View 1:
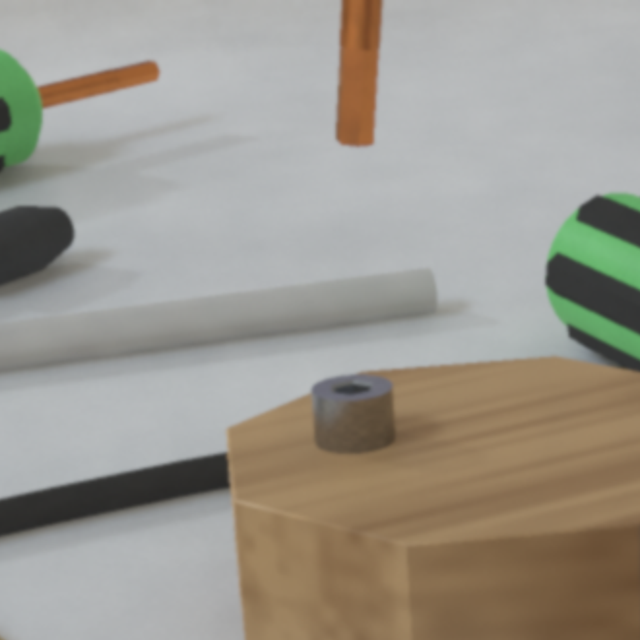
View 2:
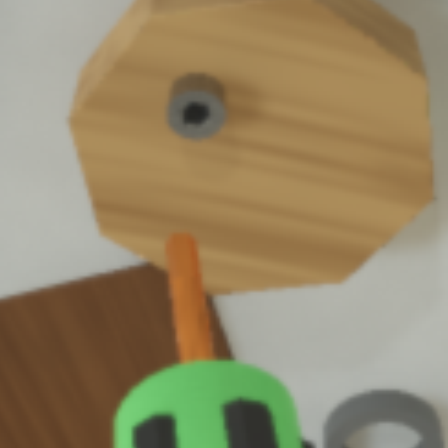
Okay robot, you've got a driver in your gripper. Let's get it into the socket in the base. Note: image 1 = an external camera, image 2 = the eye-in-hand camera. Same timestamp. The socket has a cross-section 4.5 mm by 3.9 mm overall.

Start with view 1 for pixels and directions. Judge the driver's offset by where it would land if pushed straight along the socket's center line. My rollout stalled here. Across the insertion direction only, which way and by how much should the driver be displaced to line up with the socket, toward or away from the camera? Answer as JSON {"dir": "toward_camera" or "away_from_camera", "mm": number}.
{"dir": "away_from_camera", "mm": 4}

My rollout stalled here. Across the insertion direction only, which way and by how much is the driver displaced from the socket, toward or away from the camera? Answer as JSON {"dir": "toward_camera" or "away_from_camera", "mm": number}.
{"dir": "toward_camera", "mm": 4}

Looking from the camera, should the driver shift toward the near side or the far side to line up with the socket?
Far side

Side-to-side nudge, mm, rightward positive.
-2 mm

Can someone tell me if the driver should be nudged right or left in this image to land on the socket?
It should be nudged left.

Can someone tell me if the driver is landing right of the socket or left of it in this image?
It's landing right of it.

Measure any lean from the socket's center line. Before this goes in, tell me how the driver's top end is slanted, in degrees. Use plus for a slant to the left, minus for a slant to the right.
-7°

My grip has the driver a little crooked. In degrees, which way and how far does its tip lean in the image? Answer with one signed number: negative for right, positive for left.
7°

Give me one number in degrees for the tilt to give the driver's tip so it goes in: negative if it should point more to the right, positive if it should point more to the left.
-7°
